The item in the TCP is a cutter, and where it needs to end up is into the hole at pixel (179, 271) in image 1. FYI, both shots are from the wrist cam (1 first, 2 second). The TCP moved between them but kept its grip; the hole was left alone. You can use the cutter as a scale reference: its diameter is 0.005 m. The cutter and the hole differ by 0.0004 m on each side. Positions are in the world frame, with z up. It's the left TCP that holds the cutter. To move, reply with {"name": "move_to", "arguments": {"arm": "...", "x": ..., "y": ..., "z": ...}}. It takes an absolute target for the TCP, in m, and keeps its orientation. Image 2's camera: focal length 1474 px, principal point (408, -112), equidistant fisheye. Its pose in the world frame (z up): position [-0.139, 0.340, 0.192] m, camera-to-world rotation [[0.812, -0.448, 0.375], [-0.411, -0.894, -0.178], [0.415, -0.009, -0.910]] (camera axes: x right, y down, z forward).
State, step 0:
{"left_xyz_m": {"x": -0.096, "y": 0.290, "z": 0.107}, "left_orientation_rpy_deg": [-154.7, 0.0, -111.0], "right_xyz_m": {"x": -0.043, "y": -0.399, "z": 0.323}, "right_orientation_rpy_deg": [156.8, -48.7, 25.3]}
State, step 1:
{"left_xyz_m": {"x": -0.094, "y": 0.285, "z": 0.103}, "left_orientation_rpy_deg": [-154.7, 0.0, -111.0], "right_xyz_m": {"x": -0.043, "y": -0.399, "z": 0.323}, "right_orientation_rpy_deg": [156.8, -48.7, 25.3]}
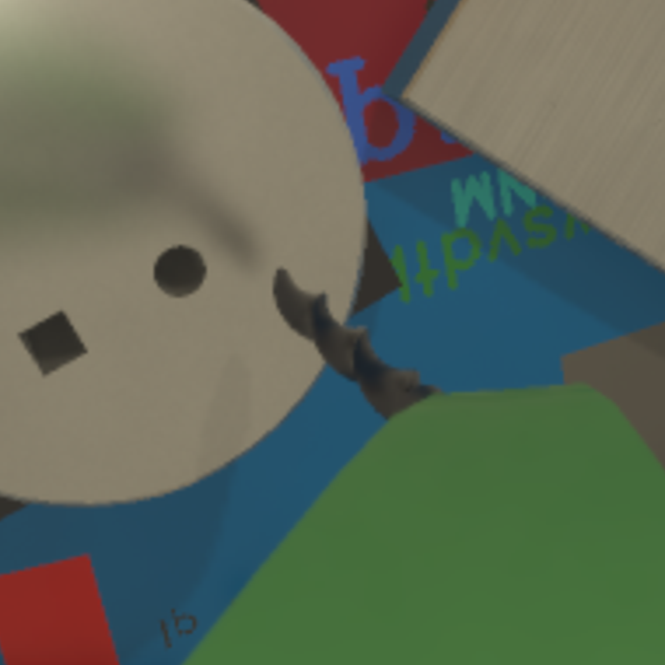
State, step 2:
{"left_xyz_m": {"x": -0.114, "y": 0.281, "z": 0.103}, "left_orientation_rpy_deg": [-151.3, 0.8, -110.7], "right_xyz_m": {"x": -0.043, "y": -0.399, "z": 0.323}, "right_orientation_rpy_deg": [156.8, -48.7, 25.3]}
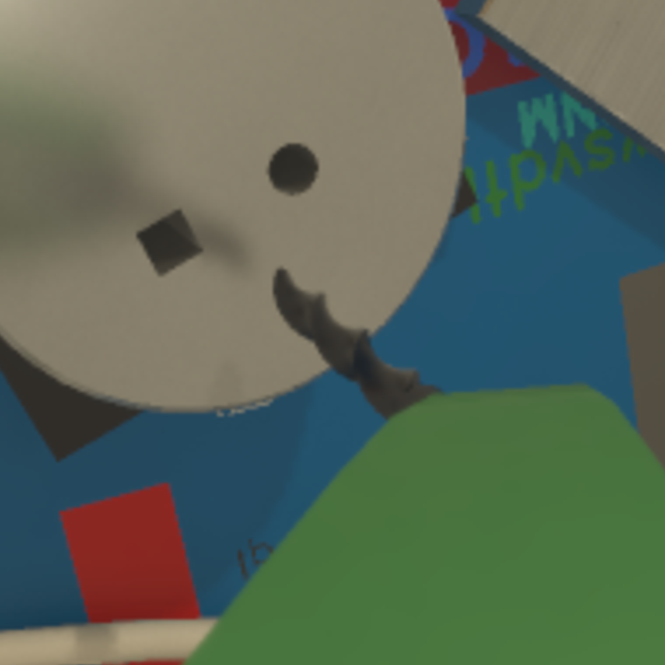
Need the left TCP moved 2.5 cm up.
{"name": "move_to", "arguments": {"arm": "left", "x": -0.114, "y": 0.281, "z": 0.128}}
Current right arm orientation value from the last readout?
[156.8, -48.7, 25.3]
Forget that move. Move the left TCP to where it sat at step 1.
{"name": "move_to", "arguments": {"arm": "left", "x": -0.094, "y": 0.285, "z": 0.103}}
